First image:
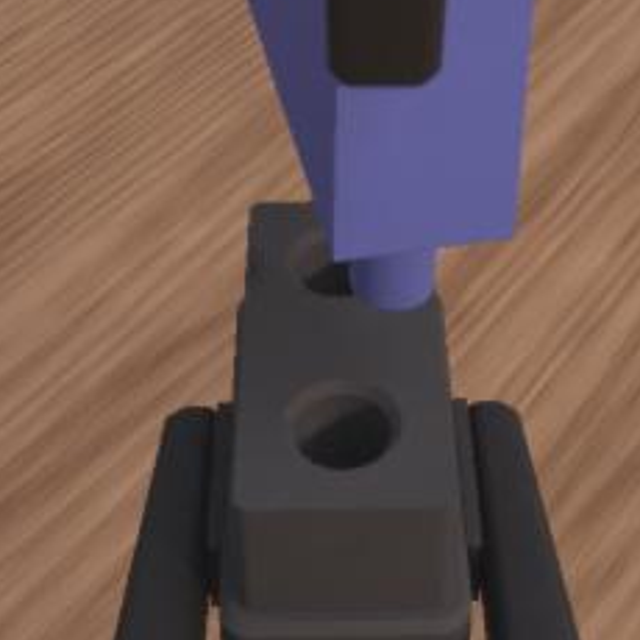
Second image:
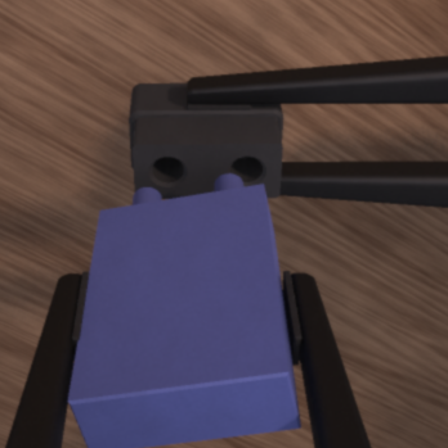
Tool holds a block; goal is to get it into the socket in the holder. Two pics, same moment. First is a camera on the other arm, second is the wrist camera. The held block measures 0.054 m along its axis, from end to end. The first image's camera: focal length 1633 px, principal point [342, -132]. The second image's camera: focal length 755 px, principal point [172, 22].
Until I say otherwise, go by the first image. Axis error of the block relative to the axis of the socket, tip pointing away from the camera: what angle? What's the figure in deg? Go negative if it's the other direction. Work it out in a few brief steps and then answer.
Tip at [363, 212]
10 mm back along its center line: [366, 107]
If it were straight, that would be at [363, 108]
The difference has a component of 1.2 px farther from the camera
At about 7.71 px/mm, that's 1.2 / 7.71 = 0.2 mm
Its rear end leans asin(0.2 / 10) = 1° that way, so its tip points closer to the camera
Final answer: -1
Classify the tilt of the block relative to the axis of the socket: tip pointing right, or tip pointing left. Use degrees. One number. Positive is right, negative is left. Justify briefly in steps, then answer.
Tip at [363, 212]
10 mm back along its center line: [366, 107]
If it were straight, that would be at [363, 108]
The difference has a component of 3.8 px right
At about 13.09 px/mm, that's 3.8 / 13.09 = 0.3 mm
Its rear end leans asin(0.3 / 10) = 2° that way, so its tip points left
Final answer: -2
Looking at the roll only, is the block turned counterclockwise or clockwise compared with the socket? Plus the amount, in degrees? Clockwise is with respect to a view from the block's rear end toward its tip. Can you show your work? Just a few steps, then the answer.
Across its tip, its midline runs from [326, 217] to [400, 207]
Matched to the socket, that would run from [325, 212] to [402, 212]
So it's rolled about 12° counterclockwise
Final answer: 12 degrees counterclockwise
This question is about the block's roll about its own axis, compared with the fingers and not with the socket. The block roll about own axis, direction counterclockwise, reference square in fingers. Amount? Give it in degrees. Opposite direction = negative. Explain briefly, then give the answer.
Across its tip, its midline runs from [326, 217] to [400, 207]
Square in the fingers, that would run from [325, 212] to [402, 212]
So it's rolled about 12° counterclockwise
Final answer: +12
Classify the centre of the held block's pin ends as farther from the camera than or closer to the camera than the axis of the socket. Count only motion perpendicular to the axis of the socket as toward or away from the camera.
Farther
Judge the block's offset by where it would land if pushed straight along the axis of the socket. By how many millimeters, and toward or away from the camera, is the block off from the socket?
4.5 mm away from the camera.
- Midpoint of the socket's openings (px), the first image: [340, 336]
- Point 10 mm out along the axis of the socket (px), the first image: [339, 237]
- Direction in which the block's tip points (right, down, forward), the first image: [-0.02, 0.90, 0.44]
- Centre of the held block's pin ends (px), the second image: [187, 190]
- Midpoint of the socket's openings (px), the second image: [207, 171]
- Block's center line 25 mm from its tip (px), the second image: [186, 275]
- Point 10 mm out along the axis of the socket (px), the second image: [208, 201]
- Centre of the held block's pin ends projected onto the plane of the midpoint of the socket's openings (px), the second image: [187, 165]
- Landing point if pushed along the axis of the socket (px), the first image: [364, 296]
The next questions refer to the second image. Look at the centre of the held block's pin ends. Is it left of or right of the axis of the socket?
Left
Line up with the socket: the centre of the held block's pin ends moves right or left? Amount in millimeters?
4.5 mm right
